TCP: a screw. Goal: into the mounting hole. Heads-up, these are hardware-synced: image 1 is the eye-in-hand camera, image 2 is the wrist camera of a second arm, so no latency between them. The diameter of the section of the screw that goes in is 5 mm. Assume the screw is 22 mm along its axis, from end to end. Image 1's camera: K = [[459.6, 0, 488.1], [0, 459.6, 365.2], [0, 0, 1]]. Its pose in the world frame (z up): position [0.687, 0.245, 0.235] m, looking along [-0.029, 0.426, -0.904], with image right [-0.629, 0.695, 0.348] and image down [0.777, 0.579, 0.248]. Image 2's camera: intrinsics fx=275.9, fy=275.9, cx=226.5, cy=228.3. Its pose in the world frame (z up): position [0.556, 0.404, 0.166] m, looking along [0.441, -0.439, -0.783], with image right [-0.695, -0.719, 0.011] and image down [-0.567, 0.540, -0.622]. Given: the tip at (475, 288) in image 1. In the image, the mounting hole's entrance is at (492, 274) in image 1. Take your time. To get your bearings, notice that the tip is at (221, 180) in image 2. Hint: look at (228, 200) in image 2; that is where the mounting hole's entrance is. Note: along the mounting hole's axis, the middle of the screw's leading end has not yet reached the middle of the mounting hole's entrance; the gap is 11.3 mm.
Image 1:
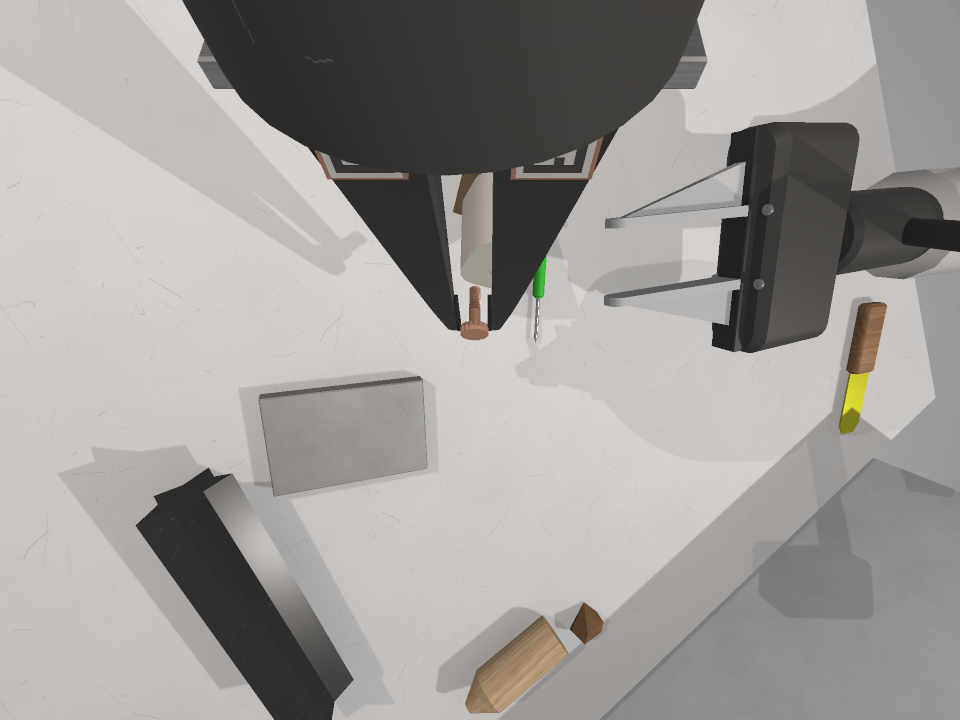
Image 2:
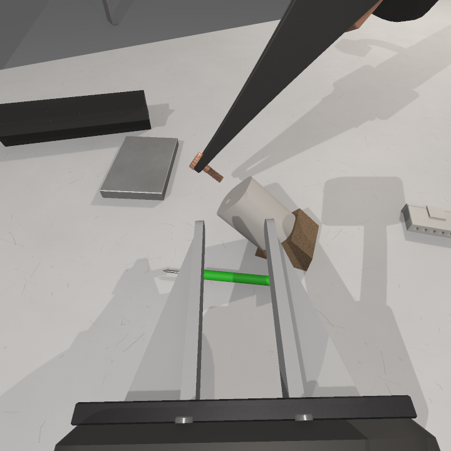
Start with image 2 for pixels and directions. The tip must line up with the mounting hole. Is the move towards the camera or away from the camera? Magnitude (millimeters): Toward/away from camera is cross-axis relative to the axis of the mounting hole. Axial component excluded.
towards, 5.7 mm
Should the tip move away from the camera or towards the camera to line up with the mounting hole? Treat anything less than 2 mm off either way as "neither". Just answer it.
towards
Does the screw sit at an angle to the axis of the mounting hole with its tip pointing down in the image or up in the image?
up
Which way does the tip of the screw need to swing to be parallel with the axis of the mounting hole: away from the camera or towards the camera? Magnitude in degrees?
away, 1.1°
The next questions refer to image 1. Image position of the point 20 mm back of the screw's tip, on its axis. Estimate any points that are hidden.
(474, 329)
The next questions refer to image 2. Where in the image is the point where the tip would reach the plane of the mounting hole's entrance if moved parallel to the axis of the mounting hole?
(234, 190)
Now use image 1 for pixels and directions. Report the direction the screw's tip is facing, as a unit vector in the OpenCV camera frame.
[0.00, -0.93, 0.36]
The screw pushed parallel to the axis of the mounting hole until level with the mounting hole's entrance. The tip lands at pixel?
(475, 267)
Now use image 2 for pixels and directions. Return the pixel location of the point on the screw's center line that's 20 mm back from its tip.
(197, 161)
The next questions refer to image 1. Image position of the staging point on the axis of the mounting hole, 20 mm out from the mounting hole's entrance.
(493, 311)
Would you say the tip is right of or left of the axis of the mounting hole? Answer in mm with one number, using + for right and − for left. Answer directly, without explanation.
-8.0
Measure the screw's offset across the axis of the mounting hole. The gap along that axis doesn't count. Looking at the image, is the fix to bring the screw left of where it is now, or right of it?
The fix is to bring it right.
